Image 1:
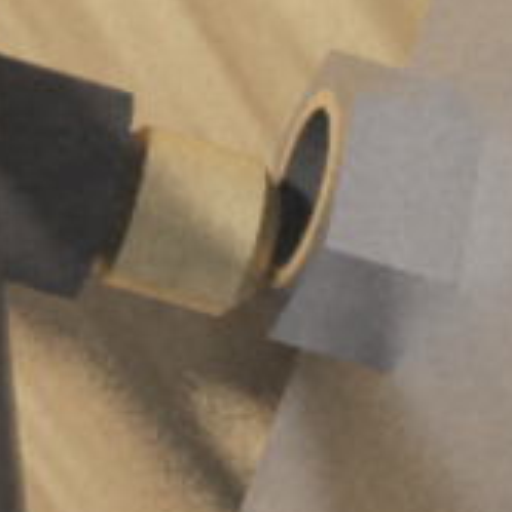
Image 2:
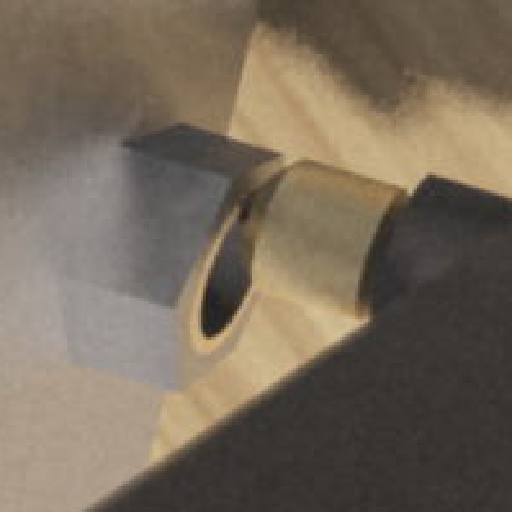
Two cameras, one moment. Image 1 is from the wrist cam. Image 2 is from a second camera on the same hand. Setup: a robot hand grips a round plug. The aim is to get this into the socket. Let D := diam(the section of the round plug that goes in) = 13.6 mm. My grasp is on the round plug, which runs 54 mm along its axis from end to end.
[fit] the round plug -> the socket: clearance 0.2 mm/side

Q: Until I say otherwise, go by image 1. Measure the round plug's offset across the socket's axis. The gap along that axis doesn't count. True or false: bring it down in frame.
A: False
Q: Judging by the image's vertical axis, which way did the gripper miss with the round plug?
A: Down
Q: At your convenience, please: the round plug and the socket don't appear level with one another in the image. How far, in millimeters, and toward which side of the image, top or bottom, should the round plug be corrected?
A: Toward the top, 5 mm
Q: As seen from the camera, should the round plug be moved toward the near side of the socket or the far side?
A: near
